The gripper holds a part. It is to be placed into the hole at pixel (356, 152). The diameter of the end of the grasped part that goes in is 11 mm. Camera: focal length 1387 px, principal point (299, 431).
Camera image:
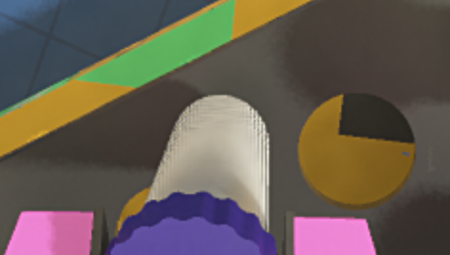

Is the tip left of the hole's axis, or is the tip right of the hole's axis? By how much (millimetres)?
Left, 15.6 mm
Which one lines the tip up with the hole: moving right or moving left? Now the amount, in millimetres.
Right, 15.6 mm
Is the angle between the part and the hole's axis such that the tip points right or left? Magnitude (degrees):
Left, 3 degrees
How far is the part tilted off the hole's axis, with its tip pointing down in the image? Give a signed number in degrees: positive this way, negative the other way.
+1
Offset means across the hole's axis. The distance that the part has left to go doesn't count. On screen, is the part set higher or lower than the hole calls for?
higher
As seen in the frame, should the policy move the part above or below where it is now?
Below
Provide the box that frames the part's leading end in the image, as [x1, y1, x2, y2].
[177, 98, 263, 185]
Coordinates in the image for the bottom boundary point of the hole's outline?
(355, 210)
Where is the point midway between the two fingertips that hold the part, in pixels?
(196, 238)
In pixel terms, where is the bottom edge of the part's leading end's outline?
(221, 185)
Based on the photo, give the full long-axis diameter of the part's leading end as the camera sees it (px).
88 px
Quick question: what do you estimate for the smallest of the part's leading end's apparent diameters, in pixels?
85 px
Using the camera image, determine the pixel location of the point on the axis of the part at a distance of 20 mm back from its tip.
(213, 178)
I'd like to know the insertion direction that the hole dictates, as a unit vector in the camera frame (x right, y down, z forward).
[0.03, -0.39, 0.92]
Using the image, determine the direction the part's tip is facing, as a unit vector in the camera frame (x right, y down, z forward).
[-0.02, -0.38, 0.93]
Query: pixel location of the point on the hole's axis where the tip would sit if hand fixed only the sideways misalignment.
(357, 168)
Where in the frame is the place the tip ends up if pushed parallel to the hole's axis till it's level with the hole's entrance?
(226, 127)
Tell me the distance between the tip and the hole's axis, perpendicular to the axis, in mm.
15.9 mm
